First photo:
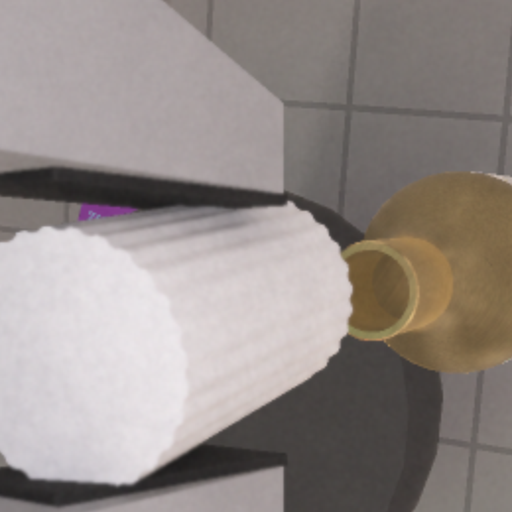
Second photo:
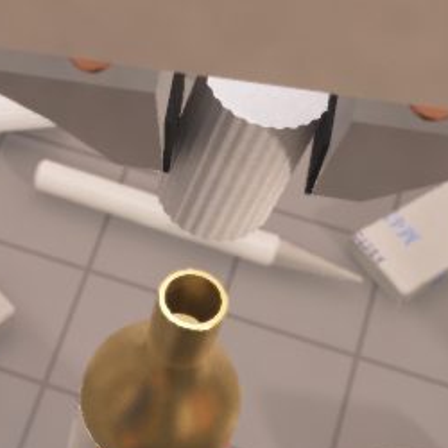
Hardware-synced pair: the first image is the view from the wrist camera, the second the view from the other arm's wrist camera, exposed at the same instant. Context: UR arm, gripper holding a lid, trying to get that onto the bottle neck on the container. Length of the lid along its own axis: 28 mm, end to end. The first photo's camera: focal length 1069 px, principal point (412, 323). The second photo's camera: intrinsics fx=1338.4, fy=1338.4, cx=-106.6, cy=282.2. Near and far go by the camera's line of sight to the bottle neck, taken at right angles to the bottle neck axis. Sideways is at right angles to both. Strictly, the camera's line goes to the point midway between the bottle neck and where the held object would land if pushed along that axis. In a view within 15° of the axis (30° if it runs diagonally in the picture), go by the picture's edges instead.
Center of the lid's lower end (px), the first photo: (260, 292)
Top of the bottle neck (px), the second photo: (192, 298)
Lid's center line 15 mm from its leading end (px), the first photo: (173, 324)
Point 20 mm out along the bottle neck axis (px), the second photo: (214, 235)
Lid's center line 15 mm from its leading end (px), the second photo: (241, 133)
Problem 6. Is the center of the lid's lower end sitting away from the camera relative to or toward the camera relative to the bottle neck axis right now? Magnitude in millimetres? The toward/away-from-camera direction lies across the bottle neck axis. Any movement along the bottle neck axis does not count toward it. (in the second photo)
Away, 1 mm
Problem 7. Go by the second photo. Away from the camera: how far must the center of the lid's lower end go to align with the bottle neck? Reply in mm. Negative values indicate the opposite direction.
-1
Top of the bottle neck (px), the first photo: (370, 291)
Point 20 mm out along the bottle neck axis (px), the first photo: (300, 305)
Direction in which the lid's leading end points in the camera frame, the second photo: [-0.05, 0.47, 0.88]
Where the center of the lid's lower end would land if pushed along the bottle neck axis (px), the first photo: (376, 273)
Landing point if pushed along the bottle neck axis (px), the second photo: (181, 292)
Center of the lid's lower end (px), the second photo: (213, 191)
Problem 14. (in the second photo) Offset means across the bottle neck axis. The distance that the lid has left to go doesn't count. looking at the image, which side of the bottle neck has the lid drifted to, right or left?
left
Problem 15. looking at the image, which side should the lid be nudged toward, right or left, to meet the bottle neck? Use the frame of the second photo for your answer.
right
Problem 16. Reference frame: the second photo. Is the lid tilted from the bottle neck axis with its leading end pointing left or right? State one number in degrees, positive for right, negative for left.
-5
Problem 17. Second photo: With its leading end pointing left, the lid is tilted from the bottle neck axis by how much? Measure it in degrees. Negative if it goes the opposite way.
5
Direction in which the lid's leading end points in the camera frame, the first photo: [0.30, -0.18, 0.94]
